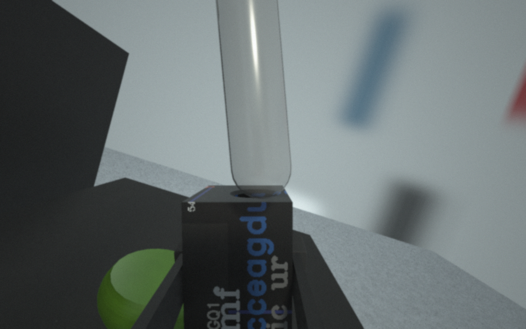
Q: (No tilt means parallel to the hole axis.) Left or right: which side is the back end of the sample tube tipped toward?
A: Left
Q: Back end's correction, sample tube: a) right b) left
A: a
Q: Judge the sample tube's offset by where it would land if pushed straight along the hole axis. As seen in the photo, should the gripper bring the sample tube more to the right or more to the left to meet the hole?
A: It should bring it more to the left.
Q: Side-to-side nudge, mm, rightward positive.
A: -4 mm
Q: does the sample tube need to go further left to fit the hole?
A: yes
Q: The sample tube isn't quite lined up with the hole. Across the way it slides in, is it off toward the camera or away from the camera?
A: toward
